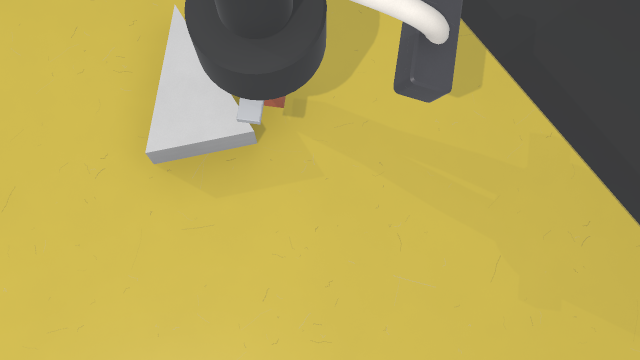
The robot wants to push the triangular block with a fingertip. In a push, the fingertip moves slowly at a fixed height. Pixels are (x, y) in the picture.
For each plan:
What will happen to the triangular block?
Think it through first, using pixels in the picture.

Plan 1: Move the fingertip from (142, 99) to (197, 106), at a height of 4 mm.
Center of mass: (194, 101)
Looking along the push, its line passes 1 mm left of the center of mass.
That leaves almost no lever to turn it.
Answer: It slides along with almost no turn.
